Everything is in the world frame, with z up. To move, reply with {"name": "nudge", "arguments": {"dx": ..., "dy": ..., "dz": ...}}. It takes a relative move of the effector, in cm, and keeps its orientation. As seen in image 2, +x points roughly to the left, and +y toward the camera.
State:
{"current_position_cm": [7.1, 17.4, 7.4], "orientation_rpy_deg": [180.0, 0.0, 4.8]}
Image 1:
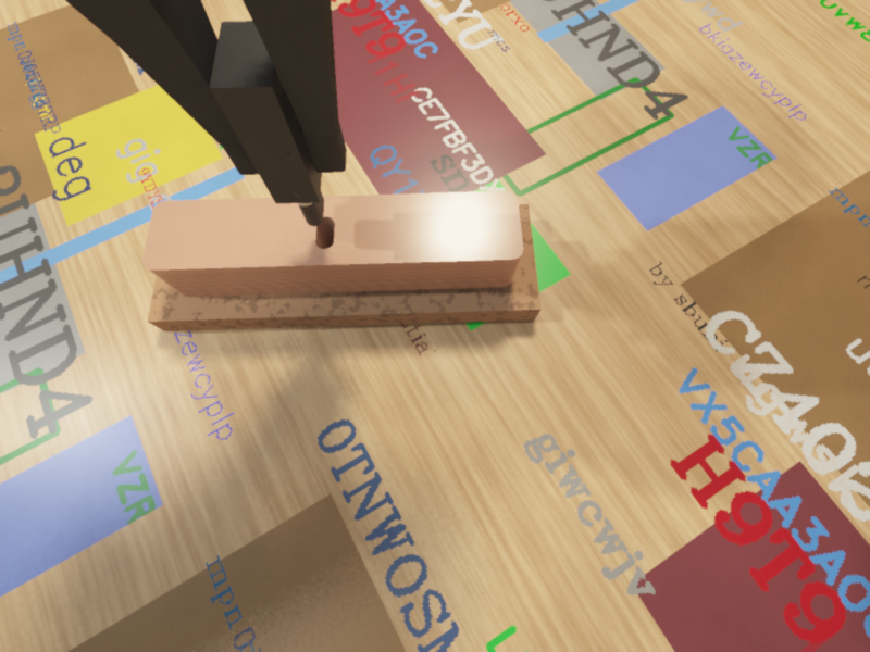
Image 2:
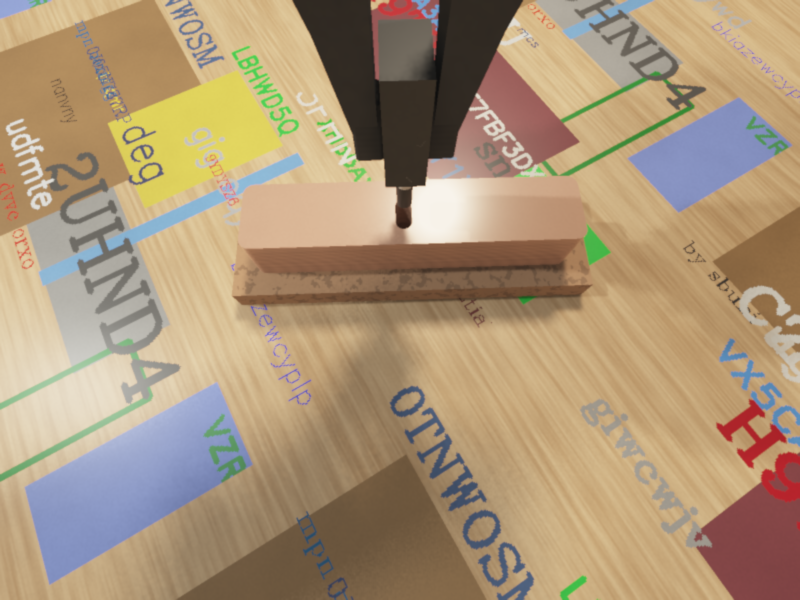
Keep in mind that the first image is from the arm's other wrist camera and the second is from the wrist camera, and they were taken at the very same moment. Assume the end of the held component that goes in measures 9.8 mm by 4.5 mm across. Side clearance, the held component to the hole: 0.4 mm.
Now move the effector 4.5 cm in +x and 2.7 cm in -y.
{"name": "nudge", "arguments": {"dx": 4.5, "dy": -2.7, "dz": 0.0}}
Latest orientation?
[180.0, 0.0, 4.8]
